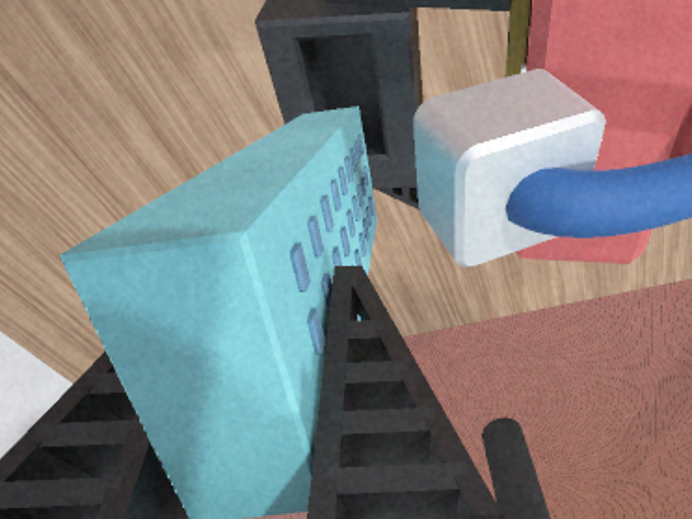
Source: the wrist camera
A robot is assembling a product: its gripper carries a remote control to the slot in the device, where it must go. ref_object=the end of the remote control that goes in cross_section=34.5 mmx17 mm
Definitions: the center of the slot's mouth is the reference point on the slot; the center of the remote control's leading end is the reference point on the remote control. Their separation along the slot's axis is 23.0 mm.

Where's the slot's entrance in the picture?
(345, 104)
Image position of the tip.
(342, 168)
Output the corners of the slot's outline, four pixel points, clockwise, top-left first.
(297, 42), (369, 38), (385, 156), (325, 158)
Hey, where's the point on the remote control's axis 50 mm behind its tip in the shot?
(319, 209)
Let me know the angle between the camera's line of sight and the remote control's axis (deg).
12 deg
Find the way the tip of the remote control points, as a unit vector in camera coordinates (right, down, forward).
[-0.02, -0.49, 0.87]
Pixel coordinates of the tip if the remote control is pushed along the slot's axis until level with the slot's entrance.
(351, 129)
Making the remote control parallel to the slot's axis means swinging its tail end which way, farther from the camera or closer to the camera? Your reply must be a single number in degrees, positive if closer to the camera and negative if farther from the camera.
-24
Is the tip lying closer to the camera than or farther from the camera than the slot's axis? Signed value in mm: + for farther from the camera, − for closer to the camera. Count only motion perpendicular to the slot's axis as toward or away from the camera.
+8.1
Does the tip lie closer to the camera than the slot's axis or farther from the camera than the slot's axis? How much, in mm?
Farther, 8.1 mm
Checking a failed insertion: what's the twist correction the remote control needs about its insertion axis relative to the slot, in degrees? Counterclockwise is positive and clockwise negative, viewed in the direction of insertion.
-3°
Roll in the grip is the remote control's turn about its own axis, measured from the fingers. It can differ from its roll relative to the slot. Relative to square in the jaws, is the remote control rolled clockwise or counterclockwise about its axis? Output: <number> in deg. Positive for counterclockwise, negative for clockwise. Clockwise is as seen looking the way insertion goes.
+5
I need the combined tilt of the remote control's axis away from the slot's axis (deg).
24 deg
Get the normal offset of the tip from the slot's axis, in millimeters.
8.9 mm
